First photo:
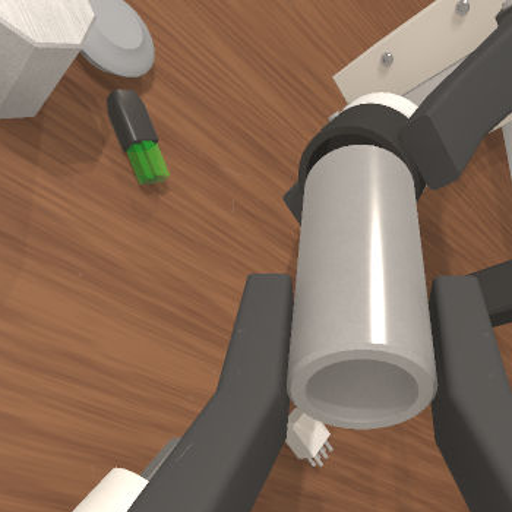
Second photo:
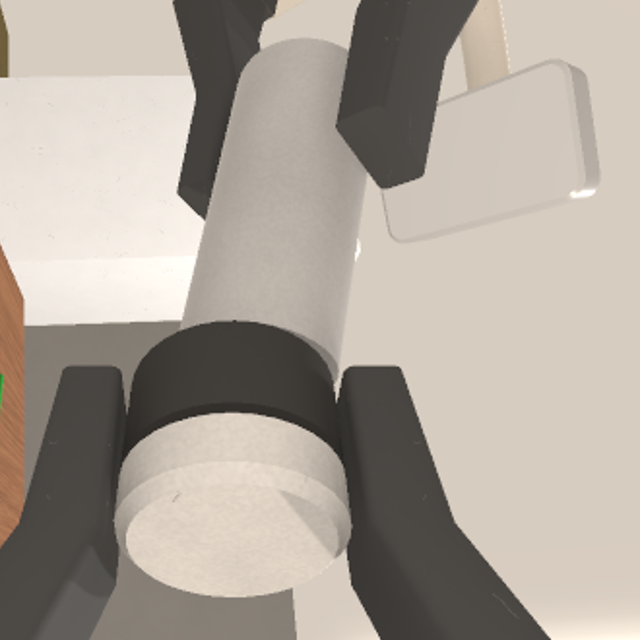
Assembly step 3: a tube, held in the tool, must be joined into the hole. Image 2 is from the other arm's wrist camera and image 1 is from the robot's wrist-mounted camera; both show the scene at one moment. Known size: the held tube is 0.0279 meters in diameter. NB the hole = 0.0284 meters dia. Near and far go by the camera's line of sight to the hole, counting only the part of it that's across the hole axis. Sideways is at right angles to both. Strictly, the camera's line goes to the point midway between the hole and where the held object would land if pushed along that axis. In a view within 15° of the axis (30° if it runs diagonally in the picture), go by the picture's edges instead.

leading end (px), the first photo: (359, 194)
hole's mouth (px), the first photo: (354, 187)
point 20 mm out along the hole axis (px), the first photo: (327, 222)
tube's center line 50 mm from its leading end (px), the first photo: (361, 349)
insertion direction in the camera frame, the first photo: [0.36, -0.62, 0.70]
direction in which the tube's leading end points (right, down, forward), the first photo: [0.02, -0.78, 0.62]
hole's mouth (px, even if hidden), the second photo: (232, 396)
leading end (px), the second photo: (256, 364)
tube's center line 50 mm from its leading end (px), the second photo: (299, 137)
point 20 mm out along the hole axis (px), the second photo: (232, 317)
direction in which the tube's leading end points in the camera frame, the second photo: [-0.19, 0.92, -0.35]
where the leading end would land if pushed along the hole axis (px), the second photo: (256, 394)
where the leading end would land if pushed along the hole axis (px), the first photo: (367, 183)
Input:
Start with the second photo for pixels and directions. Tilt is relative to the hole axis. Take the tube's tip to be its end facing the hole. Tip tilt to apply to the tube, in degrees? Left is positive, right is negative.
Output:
-10.6°
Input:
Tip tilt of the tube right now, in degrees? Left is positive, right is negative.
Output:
+10.6°
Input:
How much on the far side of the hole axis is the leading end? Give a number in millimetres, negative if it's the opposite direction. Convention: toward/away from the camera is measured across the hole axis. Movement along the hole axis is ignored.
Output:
-0.4
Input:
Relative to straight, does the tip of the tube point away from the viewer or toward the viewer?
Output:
away
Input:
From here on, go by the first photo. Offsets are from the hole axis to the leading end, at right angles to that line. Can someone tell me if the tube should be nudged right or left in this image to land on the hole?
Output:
It should be nudged left.
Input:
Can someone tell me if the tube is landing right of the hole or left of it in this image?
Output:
It's landing right of it.
